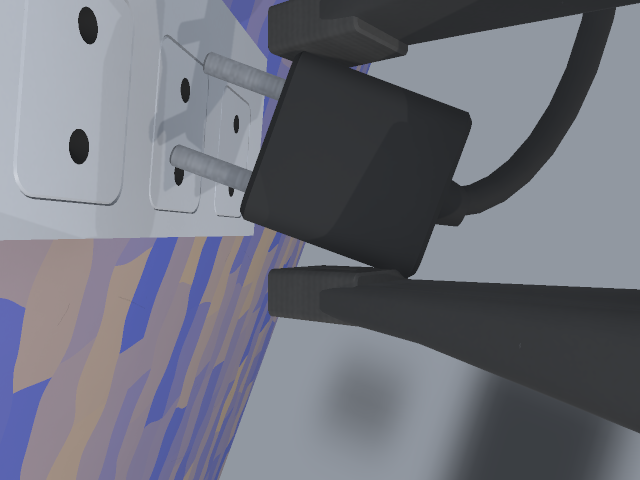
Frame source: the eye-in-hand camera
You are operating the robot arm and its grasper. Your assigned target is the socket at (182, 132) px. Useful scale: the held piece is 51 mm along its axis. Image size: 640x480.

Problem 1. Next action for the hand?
Tilt the held piece's tail end 17° up in the image and 6° towards the camera, pivoting on its tip. Move the held piece 5.0 mm down in the image and 17.2 mm away from the camera. Then push it straight in.

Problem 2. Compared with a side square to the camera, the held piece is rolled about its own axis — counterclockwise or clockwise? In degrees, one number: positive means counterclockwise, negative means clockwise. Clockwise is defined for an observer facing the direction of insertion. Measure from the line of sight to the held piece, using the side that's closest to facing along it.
-6
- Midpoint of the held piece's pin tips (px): (189,108)
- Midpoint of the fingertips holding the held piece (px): (297,165)
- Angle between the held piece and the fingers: 43°
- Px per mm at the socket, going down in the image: 4.4
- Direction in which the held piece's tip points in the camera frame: [-0.94, -0.34, -0.02]
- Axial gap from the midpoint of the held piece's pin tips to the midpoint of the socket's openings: 8.5 mm
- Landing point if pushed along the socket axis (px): (148,105)
